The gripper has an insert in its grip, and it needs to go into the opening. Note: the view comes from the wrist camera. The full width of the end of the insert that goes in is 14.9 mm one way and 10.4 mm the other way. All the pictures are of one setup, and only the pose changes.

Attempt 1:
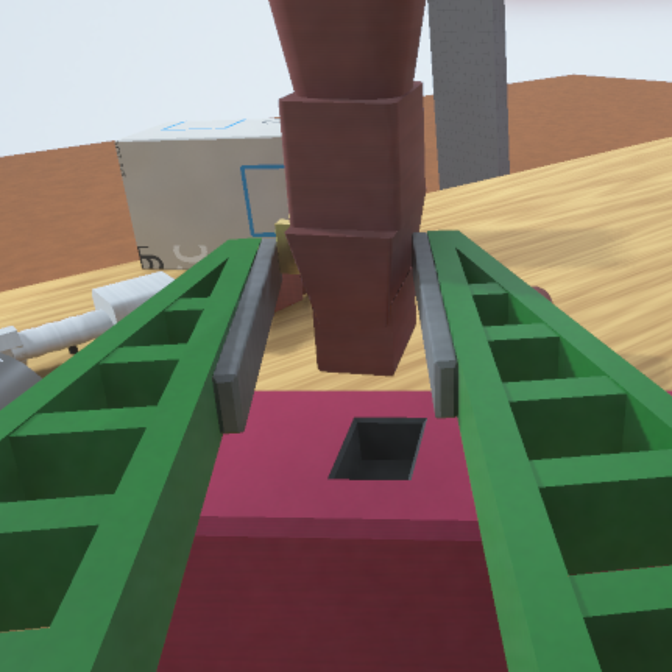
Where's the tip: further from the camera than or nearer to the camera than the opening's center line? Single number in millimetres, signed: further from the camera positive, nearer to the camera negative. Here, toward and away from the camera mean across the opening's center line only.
-0.1
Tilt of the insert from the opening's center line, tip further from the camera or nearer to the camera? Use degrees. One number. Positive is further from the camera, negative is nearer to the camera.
2
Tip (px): [370, 349]
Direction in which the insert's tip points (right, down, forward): [0.00, 0.92, 0.38]

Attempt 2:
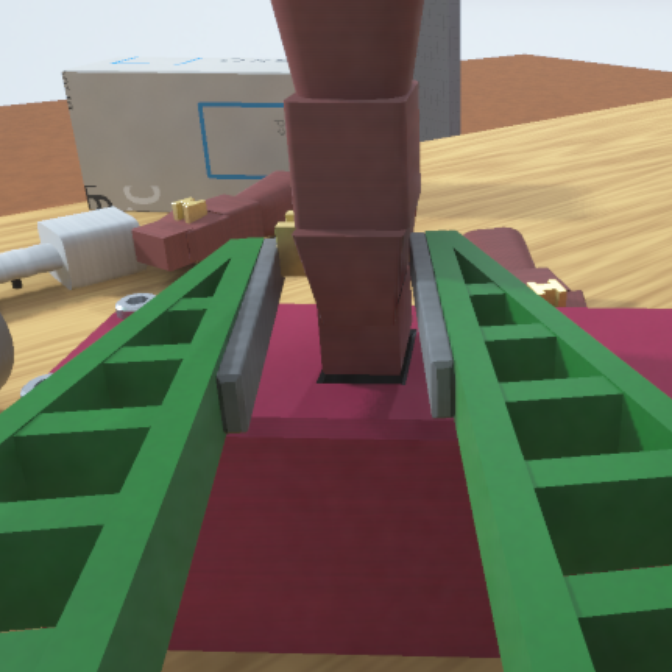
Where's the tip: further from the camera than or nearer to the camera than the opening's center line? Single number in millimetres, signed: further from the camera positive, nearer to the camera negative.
0.0
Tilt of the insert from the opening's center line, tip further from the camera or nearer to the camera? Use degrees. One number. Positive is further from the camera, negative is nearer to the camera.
0
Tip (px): [370, 349]
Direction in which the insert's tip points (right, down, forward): [0.00, 0.92, 0.39]

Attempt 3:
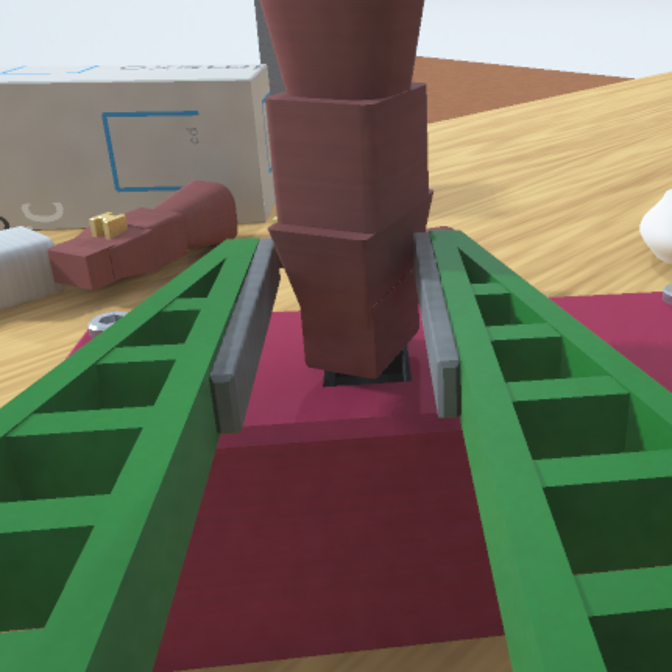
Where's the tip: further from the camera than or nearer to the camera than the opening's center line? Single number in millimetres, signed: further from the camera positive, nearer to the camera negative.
-2.1
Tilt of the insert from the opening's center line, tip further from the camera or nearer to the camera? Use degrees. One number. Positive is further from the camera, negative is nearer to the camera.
0
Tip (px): [365, 349]
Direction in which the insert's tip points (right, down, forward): [0.00, 0.92, 0.38]

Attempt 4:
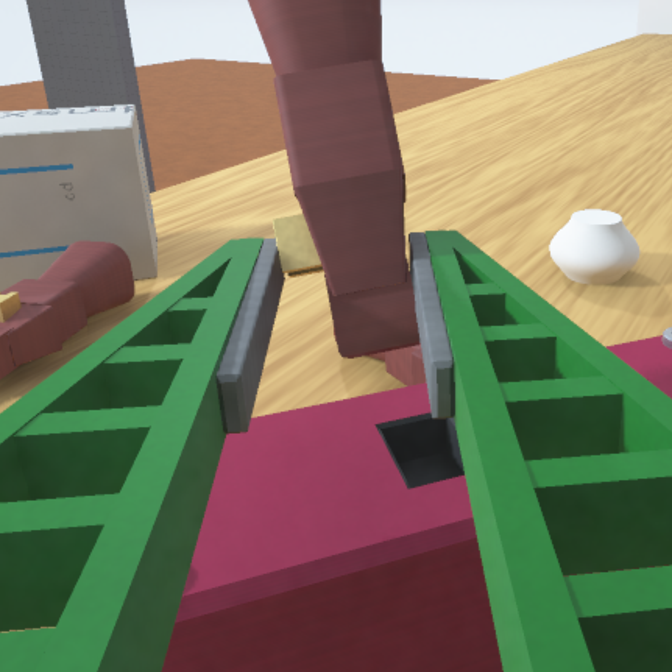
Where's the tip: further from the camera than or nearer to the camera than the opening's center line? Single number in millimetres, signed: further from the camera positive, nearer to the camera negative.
-1.7
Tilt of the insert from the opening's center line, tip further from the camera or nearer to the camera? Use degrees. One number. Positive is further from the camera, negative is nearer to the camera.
-29
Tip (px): [383, 350]
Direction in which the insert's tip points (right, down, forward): [0.20, 0.97, -0.10]

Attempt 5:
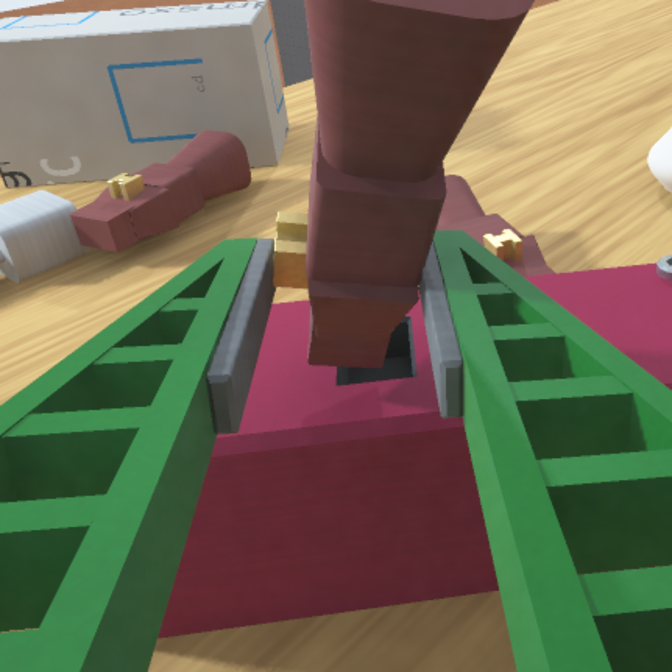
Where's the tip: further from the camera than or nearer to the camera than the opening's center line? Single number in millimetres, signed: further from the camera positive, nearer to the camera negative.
-2.1
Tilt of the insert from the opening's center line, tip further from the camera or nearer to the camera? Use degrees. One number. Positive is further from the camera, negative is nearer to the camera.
22
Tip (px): [344, 326]
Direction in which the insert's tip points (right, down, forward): [-0.24, 0.64, 0.73]

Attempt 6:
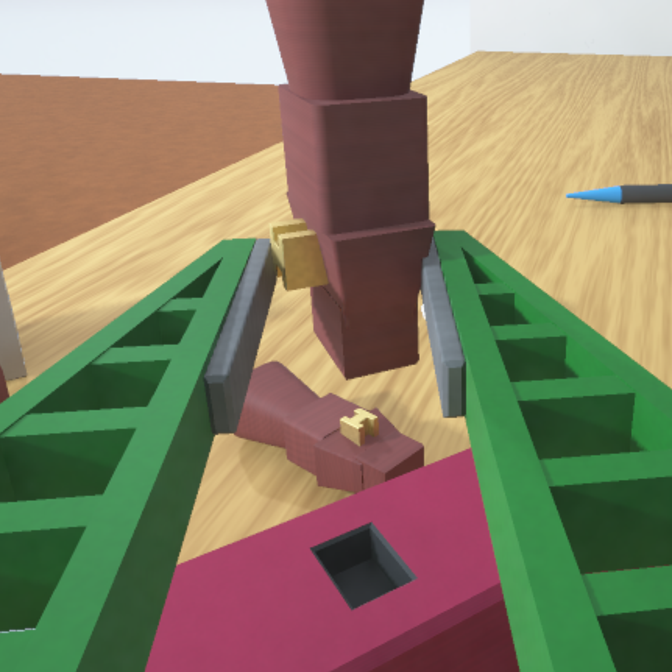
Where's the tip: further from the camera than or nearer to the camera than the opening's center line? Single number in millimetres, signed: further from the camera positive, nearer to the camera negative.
-4.2
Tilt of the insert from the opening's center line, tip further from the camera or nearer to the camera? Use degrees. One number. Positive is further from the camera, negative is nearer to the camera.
0
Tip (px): [364, 349]
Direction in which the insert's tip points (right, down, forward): [0.00, 0.92, 0.38]

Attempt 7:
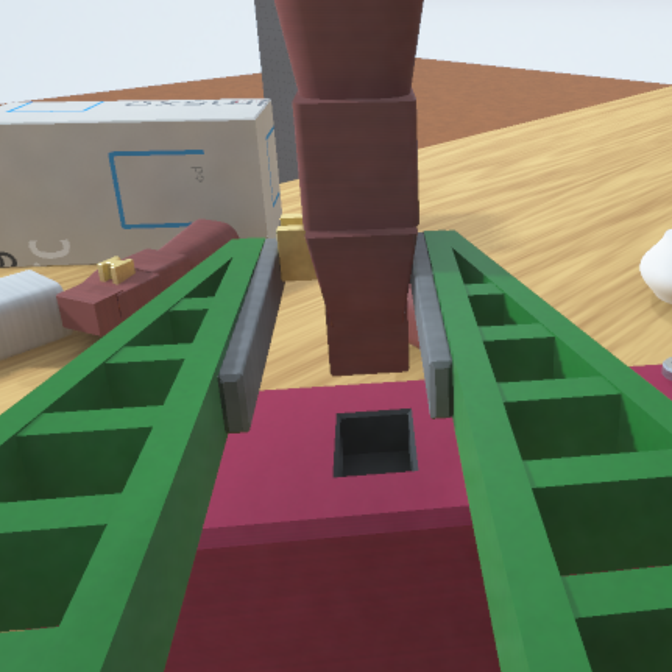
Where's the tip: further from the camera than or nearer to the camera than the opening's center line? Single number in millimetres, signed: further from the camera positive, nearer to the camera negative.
0.0
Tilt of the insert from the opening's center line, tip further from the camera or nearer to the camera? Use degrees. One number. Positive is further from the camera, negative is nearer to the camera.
0
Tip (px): [369, 349]
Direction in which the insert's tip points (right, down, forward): [0.00, 0.92, 0.38]

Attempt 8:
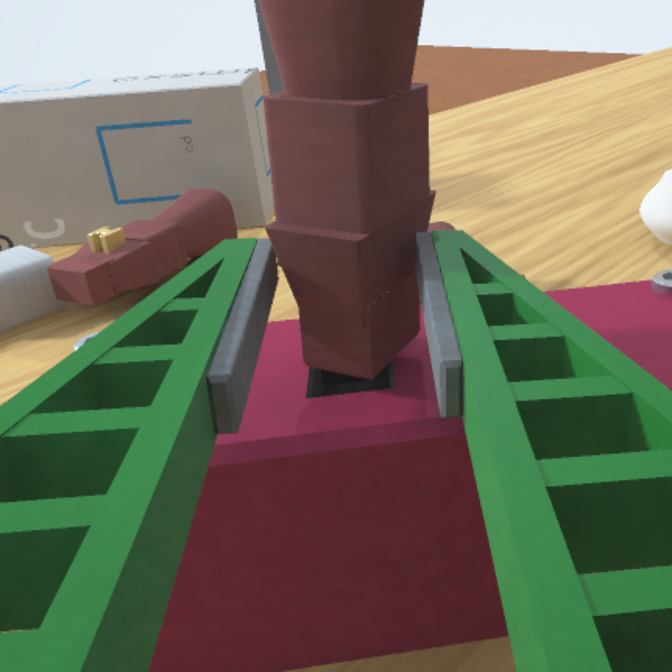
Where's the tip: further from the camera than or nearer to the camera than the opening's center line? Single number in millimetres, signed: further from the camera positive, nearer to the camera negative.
-1.3
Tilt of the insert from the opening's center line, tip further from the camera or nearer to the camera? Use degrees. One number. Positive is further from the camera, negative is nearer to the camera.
0
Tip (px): [364, 349]
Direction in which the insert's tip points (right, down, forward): [0.00, 0.92, 0.38]
